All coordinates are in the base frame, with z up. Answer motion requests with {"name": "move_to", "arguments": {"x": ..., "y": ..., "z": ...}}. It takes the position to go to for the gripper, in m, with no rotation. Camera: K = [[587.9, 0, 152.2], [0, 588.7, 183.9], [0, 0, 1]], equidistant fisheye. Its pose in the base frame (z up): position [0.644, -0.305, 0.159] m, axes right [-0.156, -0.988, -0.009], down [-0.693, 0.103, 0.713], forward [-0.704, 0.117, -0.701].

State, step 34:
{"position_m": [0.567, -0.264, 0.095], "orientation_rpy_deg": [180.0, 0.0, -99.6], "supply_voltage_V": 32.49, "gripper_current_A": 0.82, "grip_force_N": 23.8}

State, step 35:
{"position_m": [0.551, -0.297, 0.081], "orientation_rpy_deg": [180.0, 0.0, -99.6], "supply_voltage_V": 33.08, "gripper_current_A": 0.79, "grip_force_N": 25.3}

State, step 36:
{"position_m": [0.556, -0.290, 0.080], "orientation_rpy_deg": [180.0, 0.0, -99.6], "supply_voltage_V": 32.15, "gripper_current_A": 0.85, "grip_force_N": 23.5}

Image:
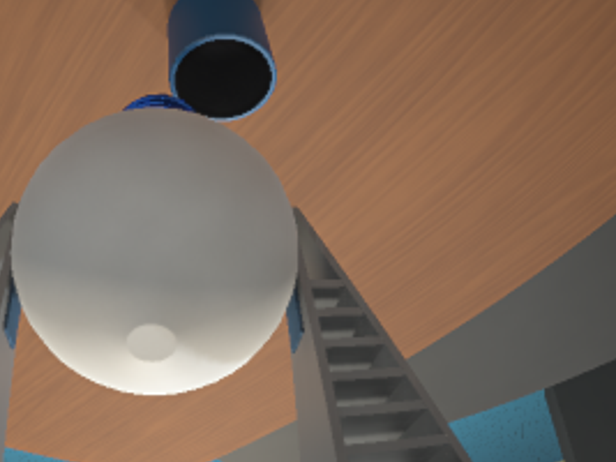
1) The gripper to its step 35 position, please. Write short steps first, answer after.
Now at [0.556, -0.290, 0.080]
Move by [-0.005, -0.007, 0.001]
x: 0.556 - 0.005 = 0.551
y: -0.290 - 0.007 = -0.297
z: 0.080 + 0.001 = 0.081
Answer: {"name": "move_to", "arguments": {"x": 0.551, "y": -0.297, "z": 0.081}}

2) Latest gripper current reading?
0.85 A
